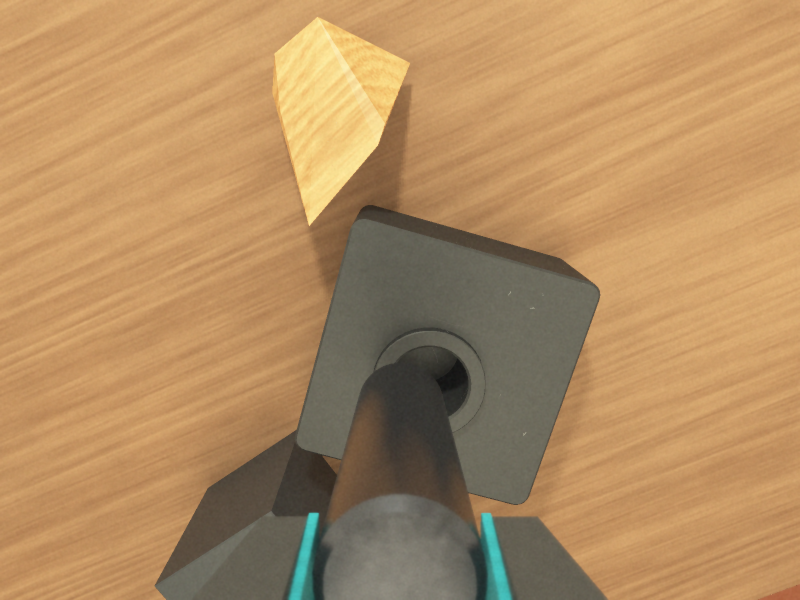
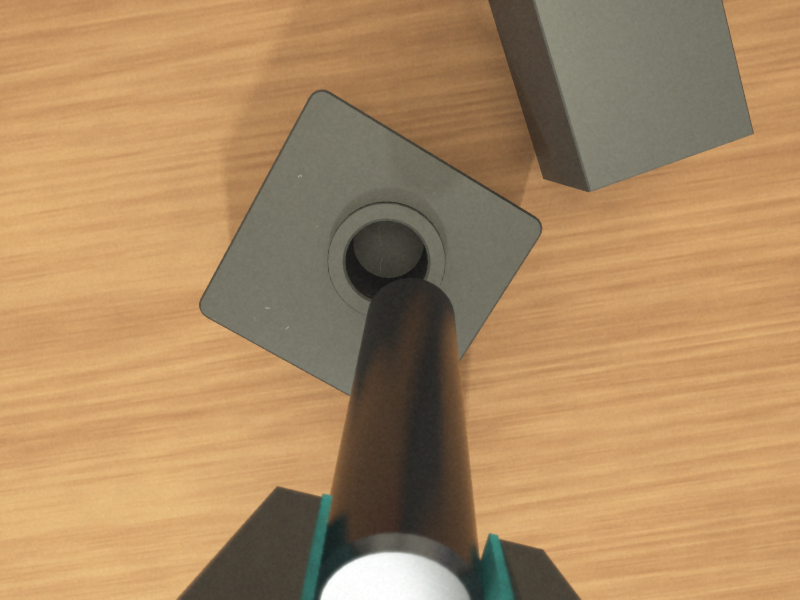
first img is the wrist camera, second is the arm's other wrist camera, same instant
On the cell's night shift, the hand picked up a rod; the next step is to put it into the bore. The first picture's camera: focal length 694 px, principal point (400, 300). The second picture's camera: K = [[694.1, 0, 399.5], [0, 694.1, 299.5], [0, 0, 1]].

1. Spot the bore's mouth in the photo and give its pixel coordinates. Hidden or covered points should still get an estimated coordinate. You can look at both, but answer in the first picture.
(429, 385)

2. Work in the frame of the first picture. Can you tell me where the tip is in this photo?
(400, 403)

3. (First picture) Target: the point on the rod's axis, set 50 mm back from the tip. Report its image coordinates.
(400, 448)

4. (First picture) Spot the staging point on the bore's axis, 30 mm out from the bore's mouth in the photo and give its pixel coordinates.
(432, 416)

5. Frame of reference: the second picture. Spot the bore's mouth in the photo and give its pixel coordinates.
(386, 262)

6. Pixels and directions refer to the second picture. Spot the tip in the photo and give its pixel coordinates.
(410, 317)

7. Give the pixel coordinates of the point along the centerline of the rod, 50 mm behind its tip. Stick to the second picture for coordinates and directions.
(407, 392)

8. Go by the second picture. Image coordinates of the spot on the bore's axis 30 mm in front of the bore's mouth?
(384, 278)

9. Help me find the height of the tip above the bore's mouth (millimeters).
39 mm

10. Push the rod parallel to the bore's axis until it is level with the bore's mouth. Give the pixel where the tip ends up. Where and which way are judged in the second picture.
(409, 290)

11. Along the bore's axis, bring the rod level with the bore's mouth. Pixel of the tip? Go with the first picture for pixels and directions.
(400, 365)

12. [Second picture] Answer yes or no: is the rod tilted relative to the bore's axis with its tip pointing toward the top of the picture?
Yes

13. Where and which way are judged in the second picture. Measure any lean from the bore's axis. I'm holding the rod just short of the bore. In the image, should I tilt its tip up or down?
Down

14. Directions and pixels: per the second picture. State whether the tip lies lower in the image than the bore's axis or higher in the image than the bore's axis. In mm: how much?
Lower, 11 mm

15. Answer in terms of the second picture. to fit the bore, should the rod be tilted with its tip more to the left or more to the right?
left

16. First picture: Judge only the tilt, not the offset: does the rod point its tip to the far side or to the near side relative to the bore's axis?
Far side

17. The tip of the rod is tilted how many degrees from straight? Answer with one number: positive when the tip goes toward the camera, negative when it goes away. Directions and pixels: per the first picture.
-8°
